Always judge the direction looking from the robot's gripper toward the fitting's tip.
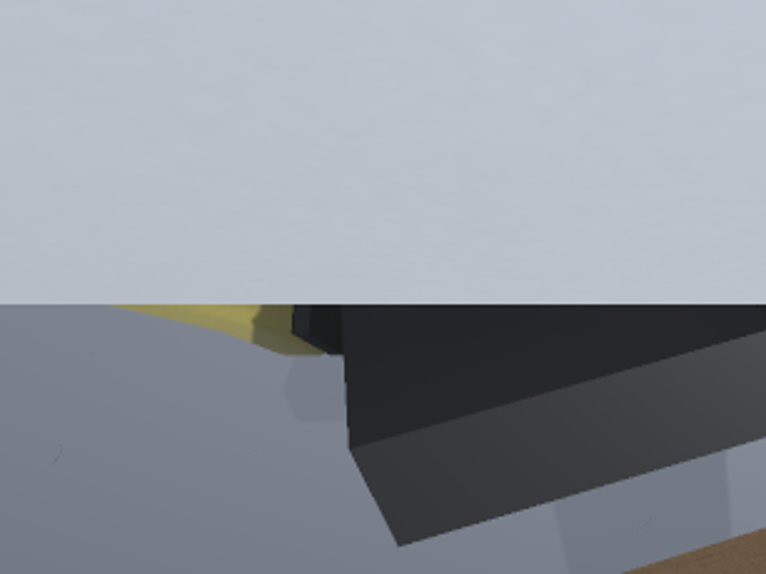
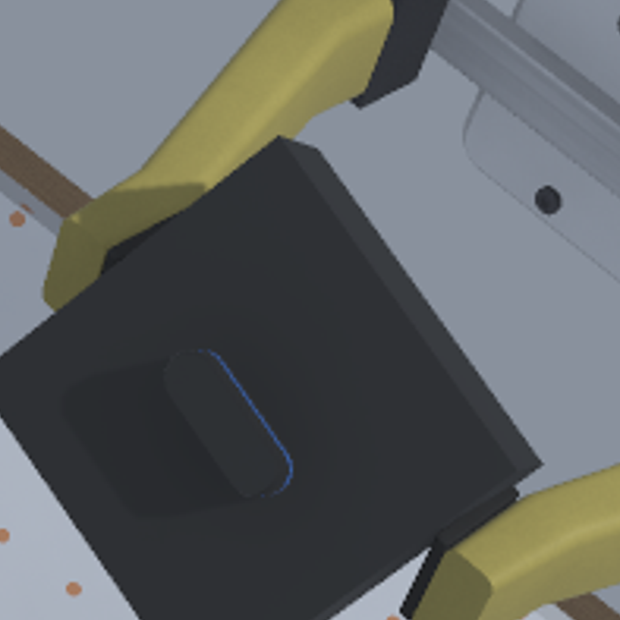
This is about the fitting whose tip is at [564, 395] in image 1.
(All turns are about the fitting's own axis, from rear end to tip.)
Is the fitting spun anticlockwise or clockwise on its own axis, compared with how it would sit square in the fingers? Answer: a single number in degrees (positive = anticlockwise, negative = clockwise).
16
